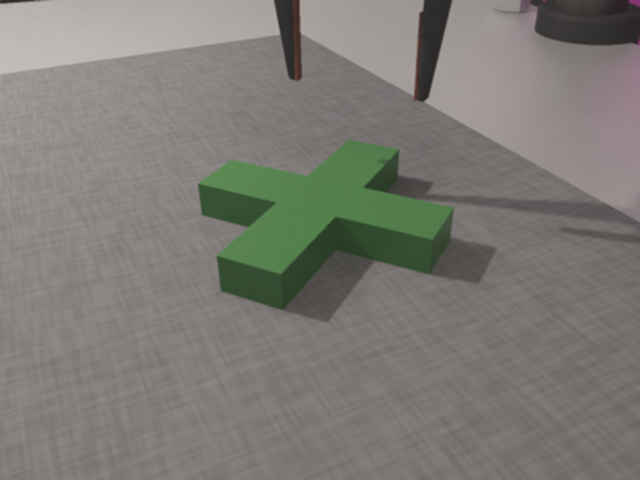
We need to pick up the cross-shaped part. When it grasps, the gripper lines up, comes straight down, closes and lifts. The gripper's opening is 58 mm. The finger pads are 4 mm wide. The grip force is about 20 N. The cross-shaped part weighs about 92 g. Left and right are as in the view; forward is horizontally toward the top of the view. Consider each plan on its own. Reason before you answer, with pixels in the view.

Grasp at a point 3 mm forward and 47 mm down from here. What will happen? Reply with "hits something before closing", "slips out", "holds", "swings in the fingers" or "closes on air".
Open fingertips: [302, 166] and [407, 191]
Their height above the table: 9 mm
Way in: clear.
The fingers overlap it by 8 mm from their tips.
Width at the pads: 28 mm
Once gripped, the pads press on it head-on.
Weight: about 92 g
Center of mass: [320, 211], 35 mm horizontally from the middle of where it's gripped
The pads can hold that.
Answer: holds

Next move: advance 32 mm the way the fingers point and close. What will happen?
Open fingertips: [302, 142] and [410, 165]
Their height above the table: 24 mm
Way in: clear.
Between the pads: nothing. They close 7 mm short of it.
Answer: The fingers miss it, and close on air.

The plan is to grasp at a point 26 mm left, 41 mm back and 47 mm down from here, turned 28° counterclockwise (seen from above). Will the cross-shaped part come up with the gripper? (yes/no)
Open fingertips: [232, 226] and [364, 225]
Their height above the table: 9 mm
Way in: a finger hits the cross-shaped part at [364, 207].
Answer: no

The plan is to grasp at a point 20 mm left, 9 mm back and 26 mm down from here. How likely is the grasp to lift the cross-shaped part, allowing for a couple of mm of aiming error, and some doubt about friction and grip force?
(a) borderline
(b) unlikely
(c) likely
Open fingertips: [260, 139] and [369, 163]
Their height above the table: 30 mm
Way in: clear.
Between the pads: nothing. They close 13 mm short of it.
Answer: b

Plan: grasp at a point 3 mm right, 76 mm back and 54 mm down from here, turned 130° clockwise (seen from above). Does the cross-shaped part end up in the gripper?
Open fingertips: [300, 301] and [433, 269]
Their height above the table: 2 mm
Way in: a finger hits the cross-shaped part at [434, 235].
Answer: No.

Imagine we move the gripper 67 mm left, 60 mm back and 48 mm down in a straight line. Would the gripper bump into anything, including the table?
Path of the gripper's tip: [355, 89] to [199, 252]
Height above the table: 56 mm to 8 mm
After 84 mm, a finger hits the cross-shaped part at [290, 235].
Answer: Yes
